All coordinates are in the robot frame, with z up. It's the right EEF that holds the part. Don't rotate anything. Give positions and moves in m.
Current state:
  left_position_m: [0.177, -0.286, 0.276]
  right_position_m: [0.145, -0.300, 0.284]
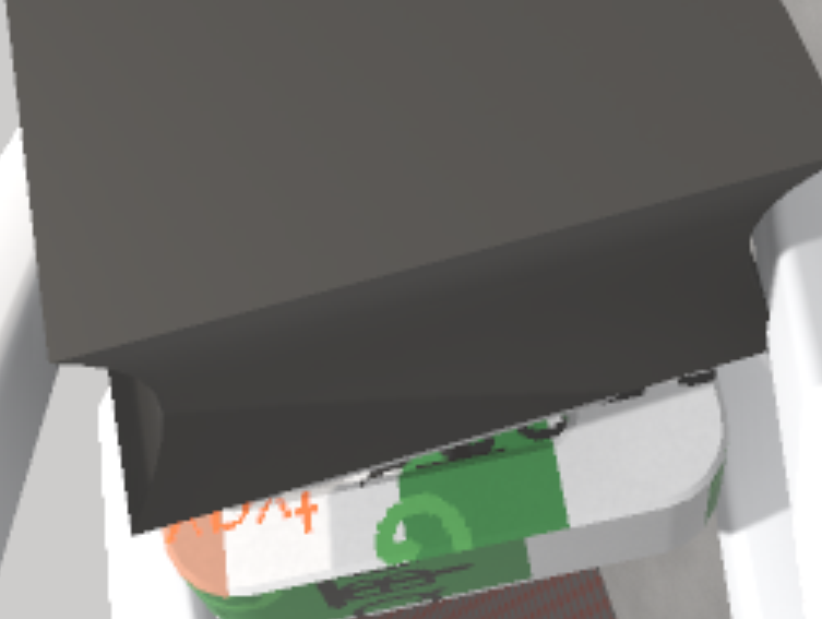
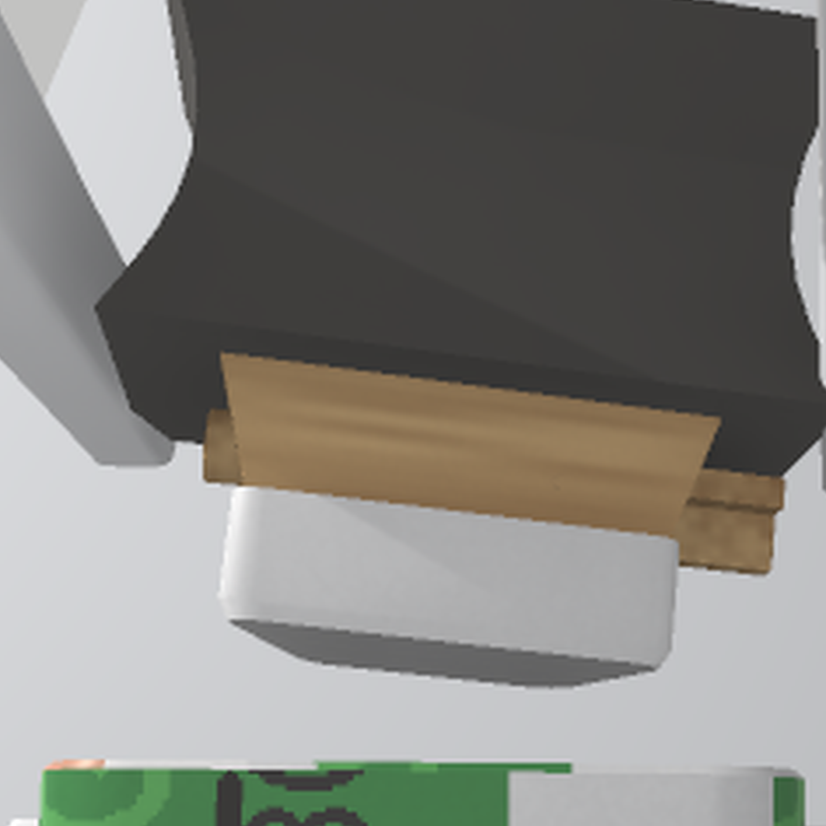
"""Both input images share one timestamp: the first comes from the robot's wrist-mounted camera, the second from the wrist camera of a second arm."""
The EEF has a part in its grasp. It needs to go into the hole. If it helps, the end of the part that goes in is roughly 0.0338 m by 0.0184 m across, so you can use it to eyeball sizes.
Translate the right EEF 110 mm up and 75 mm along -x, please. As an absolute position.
[0.070, -0.300, 0.394]
